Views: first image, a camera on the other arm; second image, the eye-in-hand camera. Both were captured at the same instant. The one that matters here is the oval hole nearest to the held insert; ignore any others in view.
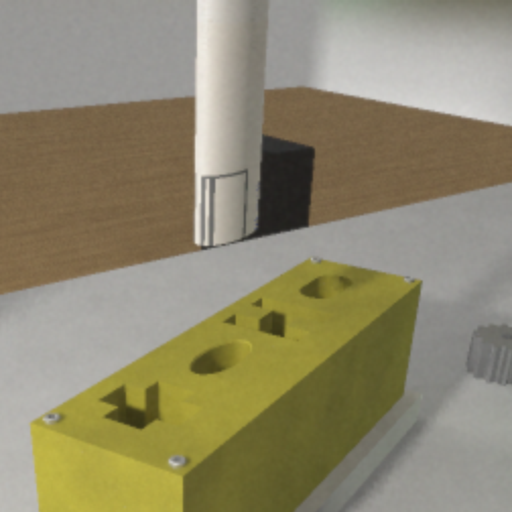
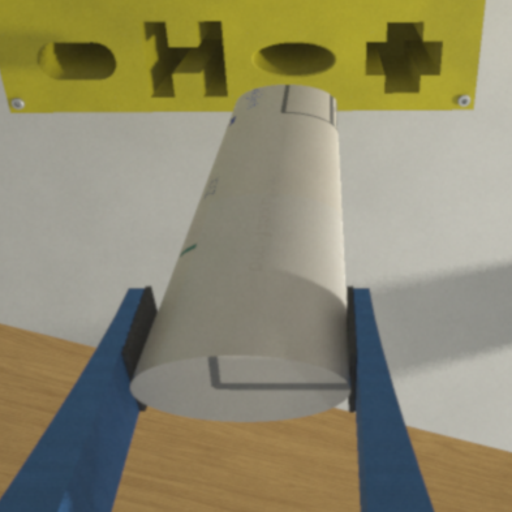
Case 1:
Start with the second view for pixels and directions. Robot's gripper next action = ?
It's lined up and straight, so guide it straight in.
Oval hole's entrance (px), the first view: (221, 356)
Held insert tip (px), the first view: (226, 233)
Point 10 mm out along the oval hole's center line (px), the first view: (222, 333)
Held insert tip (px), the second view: (286, 104)
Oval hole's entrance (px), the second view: (293, 59)
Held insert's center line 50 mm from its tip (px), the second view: (274, 177)
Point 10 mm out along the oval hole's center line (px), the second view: (292, 67)
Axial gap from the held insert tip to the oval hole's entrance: 50.0 mm
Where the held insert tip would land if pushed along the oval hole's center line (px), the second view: (293, 59)
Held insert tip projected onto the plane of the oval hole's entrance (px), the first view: (222, 356)
